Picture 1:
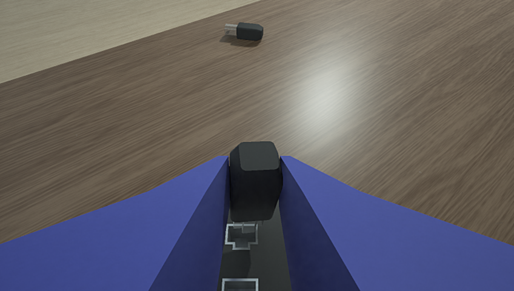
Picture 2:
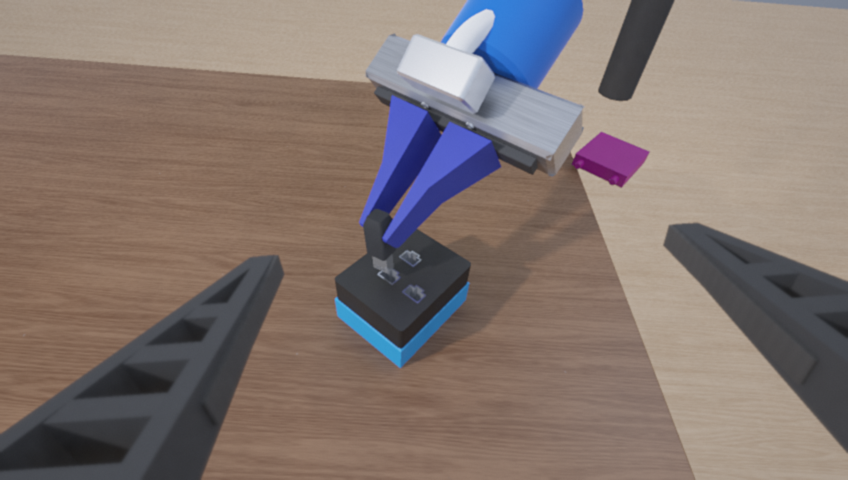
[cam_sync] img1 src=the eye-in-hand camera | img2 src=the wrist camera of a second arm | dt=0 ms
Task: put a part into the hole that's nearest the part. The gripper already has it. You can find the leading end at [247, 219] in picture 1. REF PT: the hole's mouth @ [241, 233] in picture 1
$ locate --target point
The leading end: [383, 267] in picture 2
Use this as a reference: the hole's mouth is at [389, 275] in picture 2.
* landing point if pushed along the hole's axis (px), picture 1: [247, 228]
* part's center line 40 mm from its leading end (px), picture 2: [378, 221]
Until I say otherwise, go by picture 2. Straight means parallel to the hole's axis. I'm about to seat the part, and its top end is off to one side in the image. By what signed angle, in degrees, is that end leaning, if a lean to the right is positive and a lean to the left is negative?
-4°
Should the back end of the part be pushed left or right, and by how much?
Right, 4°
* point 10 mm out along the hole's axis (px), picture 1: [240, 224]
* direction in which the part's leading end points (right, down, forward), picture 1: [-0.09, 0.64, 0.76]
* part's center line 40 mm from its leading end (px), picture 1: [256, 164]
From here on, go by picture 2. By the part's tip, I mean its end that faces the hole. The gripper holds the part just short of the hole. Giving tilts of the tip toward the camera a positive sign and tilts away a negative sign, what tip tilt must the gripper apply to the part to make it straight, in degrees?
-4°
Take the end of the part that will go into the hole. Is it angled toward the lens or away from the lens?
Toward the lens
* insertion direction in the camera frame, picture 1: [0.00, 0.64, 0.77]
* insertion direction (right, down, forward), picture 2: [-0.06, 0.70, 0.71]
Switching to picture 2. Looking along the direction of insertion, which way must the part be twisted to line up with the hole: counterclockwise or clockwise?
clockwise
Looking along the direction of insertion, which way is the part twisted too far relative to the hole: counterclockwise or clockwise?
counterclockwise
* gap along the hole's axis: 8.9 mm
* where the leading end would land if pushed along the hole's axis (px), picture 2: [383, 276]
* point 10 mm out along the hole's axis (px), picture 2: [389, 266]
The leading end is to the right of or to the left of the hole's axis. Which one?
left
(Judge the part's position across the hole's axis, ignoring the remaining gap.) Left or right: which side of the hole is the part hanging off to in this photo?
left
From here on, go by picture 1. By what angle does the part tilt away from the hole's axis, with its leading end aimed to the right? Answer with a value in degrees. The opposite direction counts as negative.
-5
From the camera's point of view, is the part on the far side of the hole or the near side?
The far side
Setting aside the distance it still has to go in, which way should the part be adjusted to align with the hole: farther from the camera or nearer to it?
Nearer
